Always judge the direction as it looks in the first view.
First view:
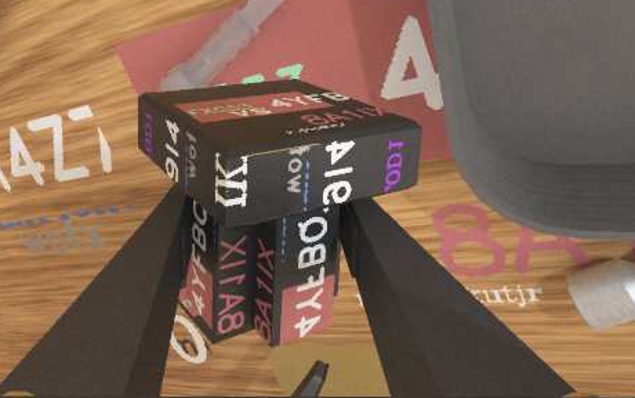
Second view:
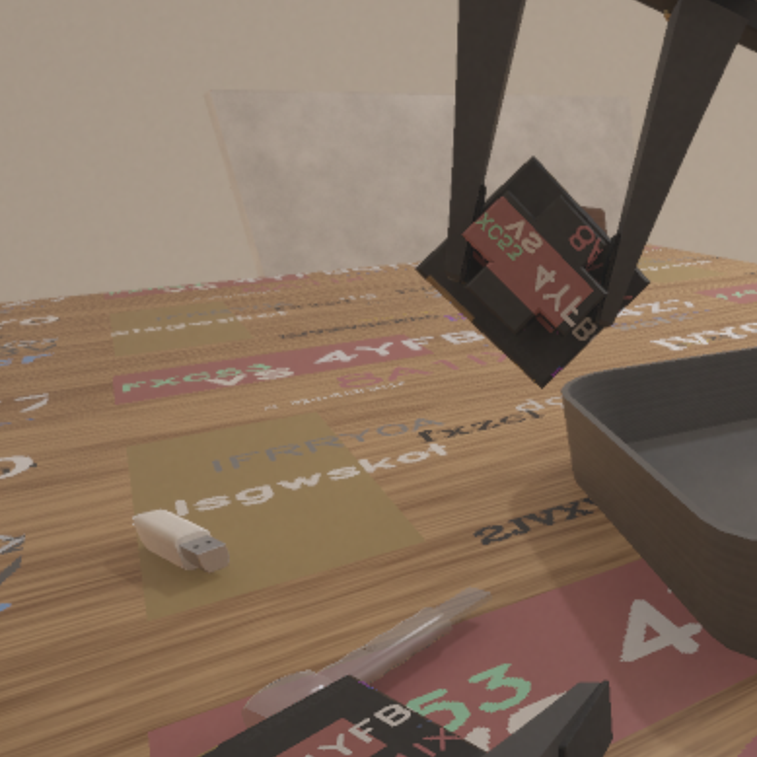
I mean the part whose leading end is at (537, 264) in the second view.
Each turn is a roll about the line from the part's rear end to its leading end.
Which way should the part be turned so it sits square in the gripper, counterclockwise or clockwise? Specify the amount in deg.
clockwise, 29.9°
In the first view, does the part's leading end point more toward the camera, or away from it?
away
